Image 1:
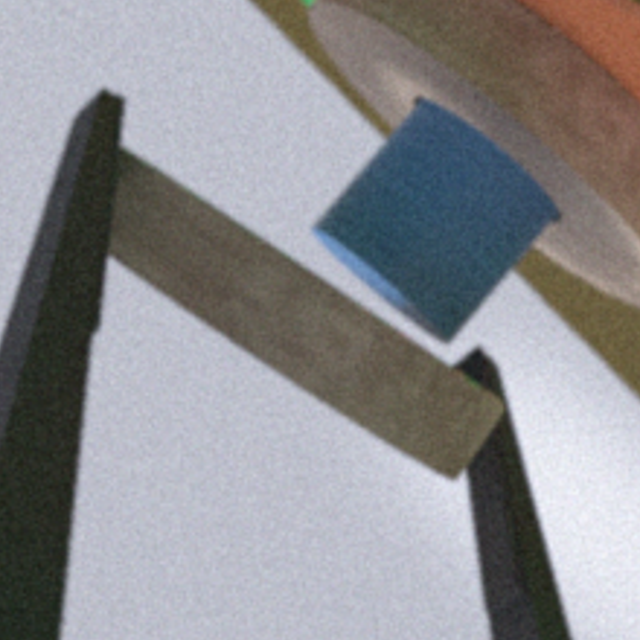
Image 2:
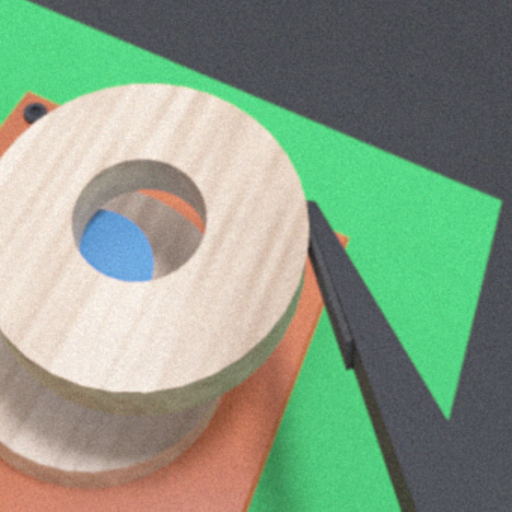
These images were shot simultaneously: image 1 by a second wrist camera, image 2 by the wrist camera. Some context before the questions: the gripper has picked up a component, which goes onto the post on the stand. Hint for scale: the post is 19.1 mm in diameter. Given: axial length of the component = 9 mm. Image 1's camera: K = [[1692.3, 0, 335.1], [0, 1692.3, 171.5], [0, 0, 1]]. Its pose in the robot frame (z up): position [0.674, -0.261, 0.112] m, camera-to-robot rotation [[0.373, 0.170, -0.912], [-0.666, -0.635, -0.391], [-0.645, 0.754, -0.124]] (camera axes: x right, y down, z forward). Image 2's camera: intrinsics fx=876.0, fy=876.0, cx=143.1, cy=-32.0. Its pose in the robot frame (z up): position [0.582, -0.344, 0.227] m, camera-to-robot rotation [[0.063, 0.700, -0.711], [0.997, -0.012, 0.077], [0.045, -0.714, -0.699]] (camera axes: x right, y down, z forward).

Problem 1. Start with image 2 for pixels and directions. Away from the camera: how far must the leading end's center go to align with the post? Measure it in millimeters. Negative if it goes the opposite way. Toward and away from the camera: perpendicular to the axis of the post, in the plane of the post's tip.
-0.9
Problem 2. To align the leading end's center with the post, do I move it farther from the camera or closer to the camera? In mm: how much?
closer, 0.9 mm
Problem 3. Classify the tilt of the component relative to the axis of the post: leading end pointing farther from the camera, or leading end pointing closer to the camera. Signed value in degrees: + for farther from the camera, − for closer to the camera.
0
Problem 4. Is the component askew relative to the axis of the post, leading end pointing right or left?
right
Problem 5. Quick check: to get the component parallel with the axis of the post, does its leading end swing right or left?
left
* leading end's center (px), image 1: [304, 269]
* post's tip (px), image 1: [379, 286]
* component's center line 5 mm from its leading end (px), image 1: [277, 309]
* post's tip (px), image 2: [93, 262]
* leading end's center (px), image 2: [144, 247]
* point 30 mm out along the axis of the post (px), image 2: [94, 156]
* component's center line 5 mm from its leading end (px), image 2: [141, 231]
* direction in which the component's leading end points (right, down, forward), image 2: [0.08, 0.71, 0.70]
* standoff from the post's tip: 4.0 mm
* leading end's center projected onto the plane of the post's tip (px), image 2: [142, 259]
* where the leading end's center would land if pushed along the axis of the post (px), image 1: [329, 240]
